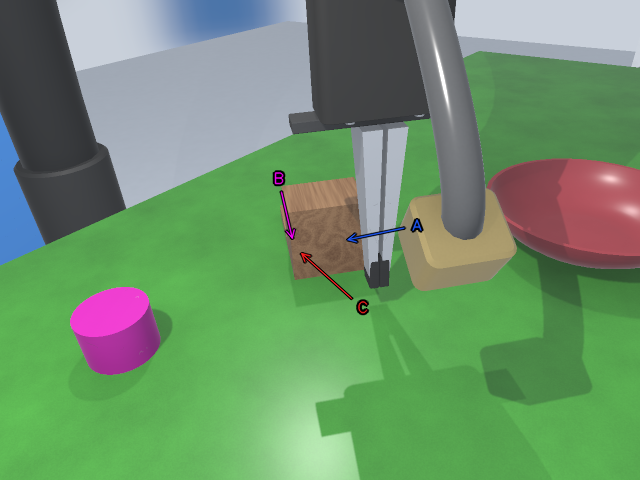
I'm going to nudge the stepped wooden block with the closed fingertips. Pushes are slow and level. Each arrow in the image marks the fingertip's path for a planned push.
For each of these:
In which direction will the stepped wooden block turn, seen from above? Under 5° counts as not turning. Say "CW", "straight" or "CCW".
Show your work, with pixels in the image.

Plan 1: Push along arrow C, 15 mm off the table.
Center of mass: (322, 226)
Path: (351, 298) to (301, 253)
Looking along the push, its line passes 25 mm left of the center of mass.
Pushing on the left turns it clockwise.
Answer: CW
